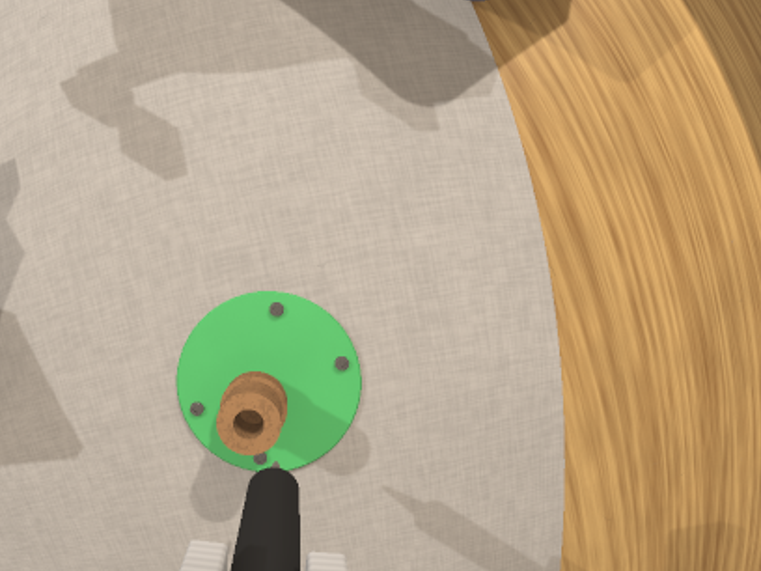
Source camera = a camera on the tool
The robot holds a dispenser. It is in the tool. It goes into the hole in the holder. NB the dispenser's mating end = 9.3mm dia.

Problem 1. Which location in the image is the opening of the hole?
[248, 424]
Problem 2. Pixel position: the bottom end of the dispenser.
[276, 463]
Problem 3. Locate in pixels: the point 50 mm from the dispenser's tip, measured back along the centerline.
[268, 537]
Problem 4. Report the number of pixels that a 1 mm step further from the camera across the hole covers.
2.6
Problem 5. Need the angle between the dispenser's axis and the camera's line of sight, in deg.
23 degrees
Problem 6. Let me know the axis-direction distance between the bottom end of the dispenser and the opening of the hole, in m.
0.008 m
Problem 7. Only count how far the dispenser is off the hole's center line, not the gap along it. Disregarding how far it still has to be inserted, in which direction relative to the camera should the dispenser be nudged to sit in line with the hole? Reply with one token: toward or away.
toward
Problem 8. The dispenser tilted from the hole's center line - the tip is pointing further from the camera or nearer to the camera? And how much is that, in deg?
Nearer, 2 degrees
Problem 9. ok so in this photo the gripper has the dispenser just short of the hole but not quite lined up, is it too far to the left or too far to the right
too far to the right
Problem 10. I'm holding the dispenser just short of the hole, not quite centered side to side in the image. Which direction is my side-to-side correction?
Leftward.
